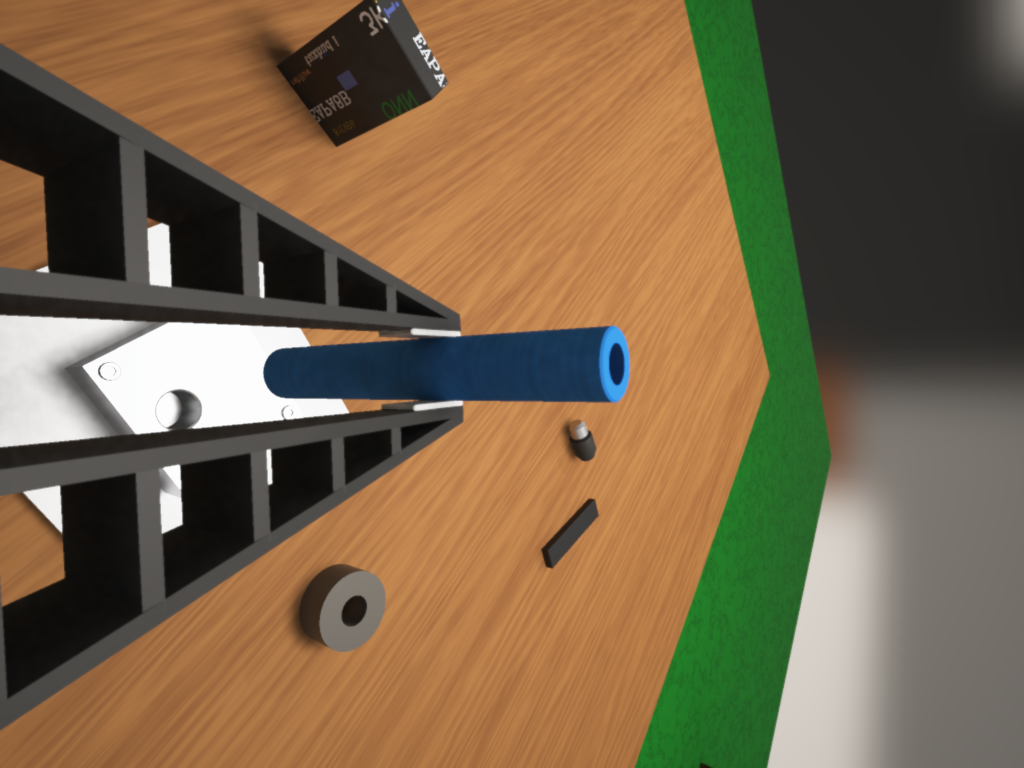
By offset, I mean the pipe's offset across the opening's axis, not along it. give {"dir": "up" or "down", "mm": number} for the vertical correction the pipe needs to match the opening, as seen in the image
{"dir": "down", "mm": 13}
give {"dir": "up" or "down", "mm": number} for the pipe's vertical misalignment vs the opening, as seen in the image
{"dir": "up", "mm": 13}
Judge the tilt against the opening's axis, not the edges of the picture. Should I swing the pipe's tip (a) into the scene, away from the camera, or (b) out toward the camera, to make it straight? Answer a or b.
a
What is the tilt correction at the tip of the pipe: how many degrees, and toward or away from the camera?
7° away from the camera
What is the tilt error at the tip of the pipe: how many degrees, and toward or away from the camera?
7° toward the camera
